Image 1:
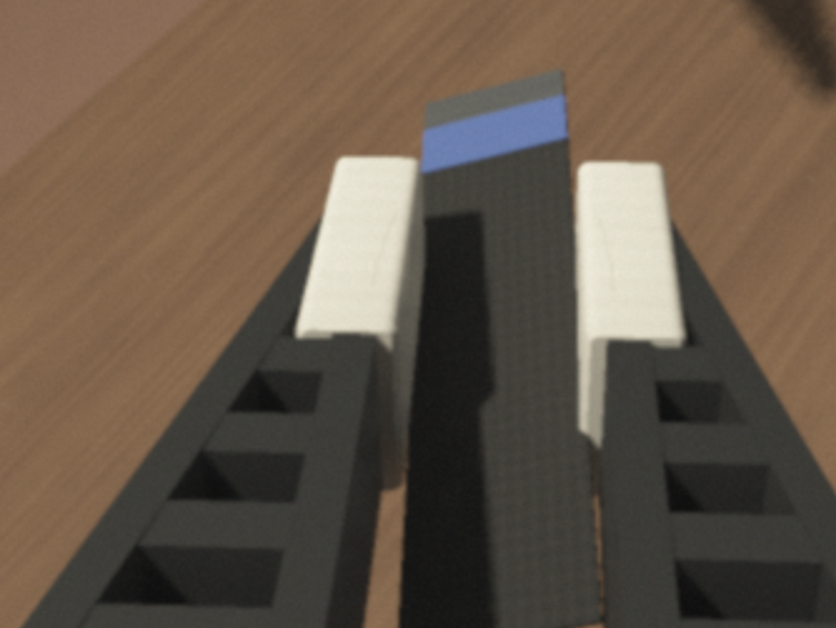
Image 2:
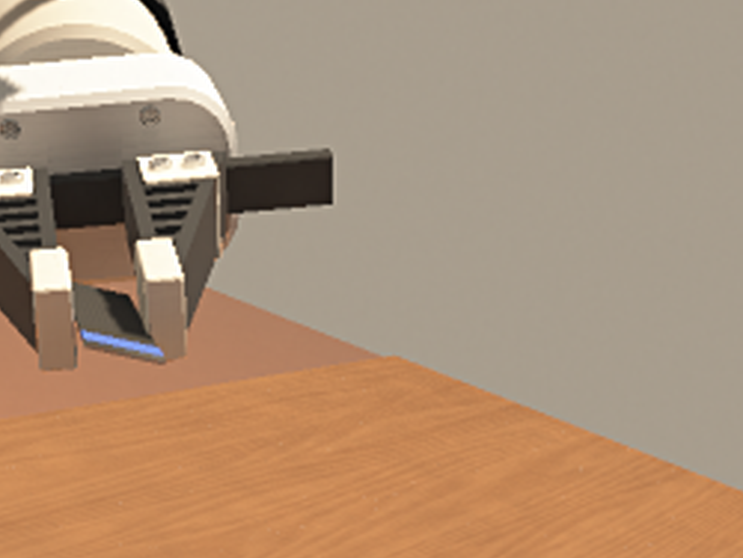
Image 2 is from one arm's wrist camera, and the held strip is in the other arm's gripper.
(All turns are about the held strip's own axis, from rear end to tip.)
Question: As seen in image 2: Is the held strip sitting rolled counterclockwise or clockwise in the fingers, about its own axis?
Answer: Clockwise
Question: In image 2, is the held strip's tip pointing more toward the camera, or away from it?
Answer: Toward
